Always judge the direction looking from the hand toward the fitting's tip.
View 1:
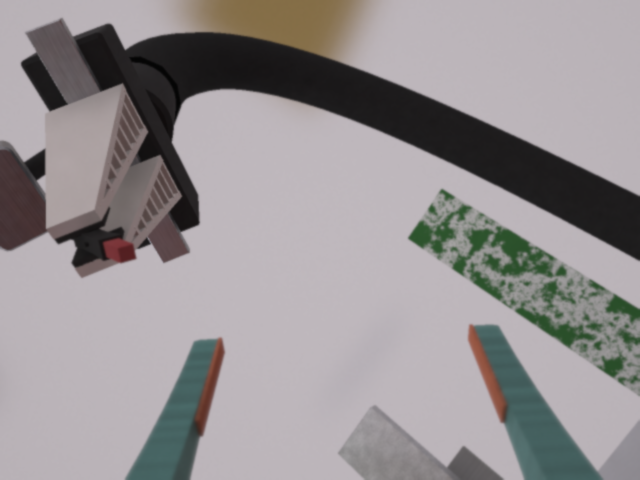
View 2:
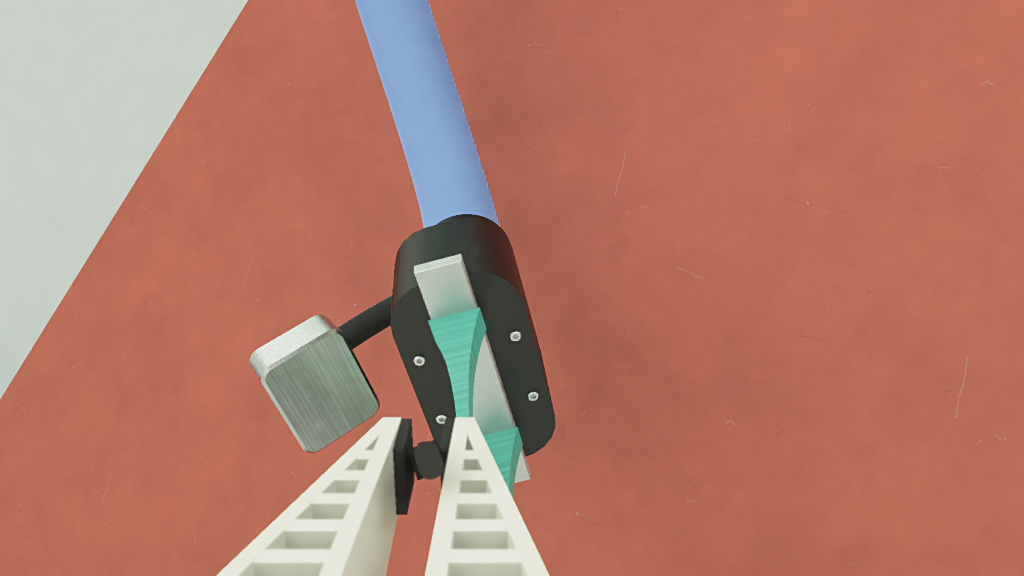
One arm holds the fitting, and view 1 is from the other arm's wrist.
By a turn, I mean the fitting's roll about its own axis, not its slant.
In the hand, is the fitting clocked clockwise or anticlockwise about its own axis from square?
anticlockwise

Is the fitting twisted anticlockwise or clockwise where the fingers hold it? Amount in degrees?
anticlockwise, 19.4°

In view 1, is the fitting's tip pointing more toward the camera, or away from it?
toward
